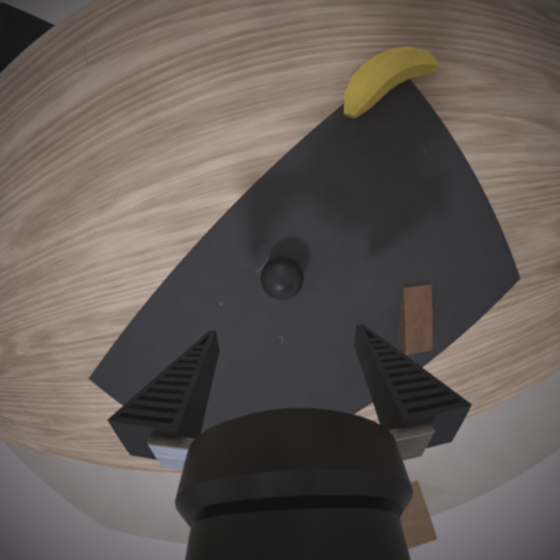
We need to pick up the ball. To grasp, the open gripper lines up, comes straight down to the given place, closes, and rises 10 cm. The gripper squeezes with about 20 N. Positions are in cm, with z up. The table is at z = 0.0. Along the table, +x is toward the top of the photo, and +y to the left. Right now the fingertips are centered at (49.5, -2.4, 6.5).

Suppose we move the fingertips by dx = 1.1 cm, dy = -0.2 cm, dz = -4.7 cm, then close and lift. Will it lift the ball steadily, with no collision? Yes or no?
Yes

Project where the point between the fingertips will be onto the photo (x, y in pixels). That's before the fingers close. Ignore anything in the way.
(287, 290)

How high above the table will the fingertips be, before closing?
1.9 cm

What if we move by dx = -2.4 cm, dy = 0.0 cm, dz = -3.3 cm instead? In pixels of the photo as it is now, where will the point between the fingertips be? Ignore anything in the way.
(285, 341)

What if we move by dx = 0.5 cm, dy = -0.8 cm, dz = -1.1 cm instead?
(298, 322)
